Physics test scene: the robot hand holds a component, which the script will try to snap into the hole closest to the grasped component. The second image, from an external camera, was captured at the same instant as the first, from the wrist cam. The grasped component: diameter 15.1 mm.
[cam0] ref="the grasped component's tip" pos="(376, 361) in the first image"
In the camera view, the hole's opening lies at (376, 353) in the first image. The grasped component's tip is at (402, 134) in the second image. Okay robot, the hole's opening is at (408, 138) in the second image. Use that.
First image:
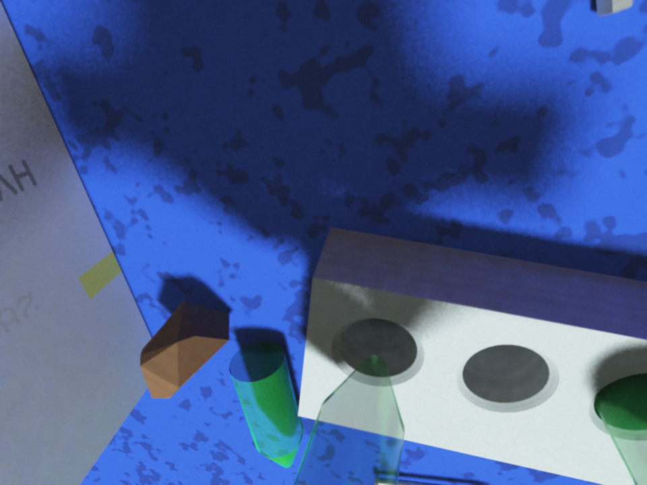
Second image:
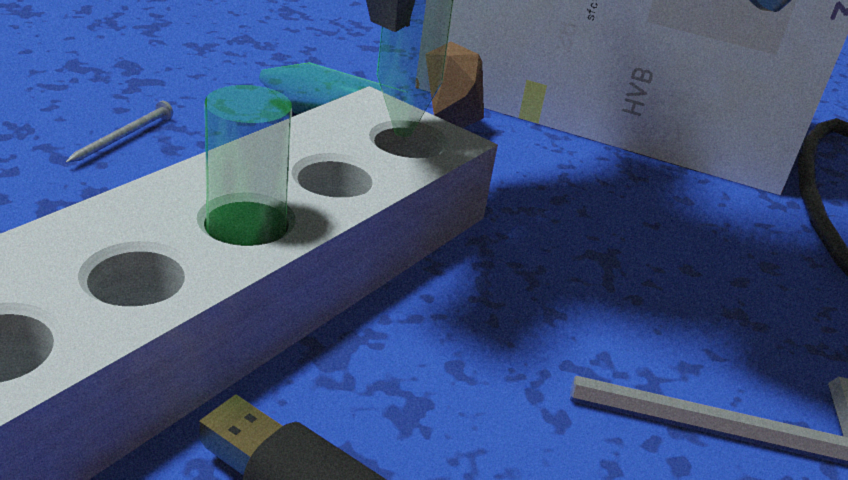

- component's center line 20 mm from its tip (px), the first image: (352, 456)
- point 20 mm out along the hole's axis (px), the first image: (369, 445)
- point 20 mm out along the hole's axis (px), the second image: (419, 58)
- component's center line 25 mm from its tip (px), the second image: (415, 27)
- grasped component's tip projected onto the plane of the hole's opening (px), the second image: (402, 136)
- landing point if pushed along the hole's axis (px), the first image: (376, 360)
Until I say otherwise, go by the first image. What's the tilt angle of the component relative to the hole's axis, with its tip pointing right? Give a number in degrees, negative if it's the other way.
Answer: +7.2
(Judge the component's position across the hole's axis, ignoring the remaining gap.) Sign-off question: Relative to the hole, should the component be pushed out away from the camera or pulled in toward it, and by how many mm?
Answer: In toward the camera, 1.7 mm
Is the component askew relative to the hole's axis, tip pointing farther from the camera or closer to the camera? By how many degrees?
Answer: closer, 4.5 deg
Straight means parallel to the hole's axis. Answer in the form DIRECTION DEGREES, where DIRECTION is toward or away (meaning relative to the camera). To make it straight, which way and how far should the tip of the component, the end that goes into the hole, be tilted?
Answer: away 4.5
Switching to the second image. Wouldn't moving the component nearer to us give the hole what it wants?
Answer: Yes
